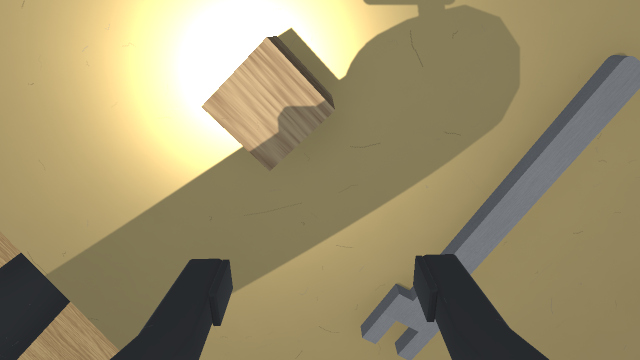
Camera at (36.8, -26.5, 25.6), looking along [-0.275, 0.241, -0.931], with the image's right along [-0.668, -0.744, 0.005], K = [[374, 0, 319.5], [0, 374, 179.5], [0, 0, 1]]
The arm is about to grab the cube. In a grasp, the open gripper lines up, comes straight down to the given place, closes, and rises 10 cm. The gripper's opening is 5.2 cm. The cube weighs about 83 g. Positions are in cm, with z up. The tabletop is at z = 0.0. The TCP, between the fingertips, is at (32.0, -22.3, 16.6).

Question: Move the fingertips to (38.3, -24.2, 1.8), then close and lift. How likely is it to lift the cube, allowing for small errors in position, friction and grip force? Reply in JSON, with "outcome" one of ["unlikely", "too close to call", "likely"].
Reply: {"outcome": "unlikely"}

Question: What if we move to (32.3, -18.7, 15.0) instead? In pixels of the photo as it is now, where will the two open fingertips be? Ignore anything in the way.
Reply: (164, 300) and (314, 297)

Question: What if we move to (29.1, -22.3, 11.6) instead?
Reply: (306, 246) and (426, 243)
